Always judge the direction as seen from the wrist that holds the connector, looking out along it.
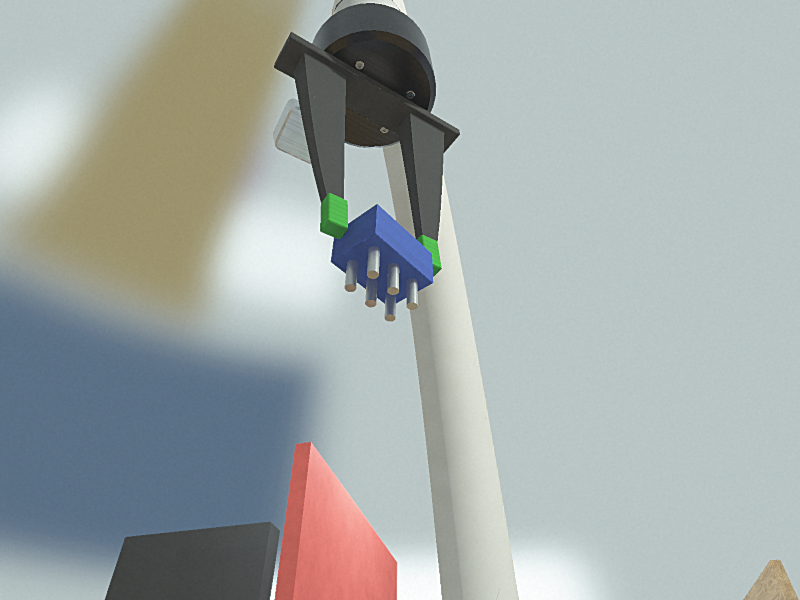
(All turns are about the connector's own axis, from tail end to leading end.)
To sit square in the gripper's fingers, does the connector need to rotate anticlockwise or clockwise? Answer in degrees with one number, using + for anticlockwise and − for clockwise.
-16
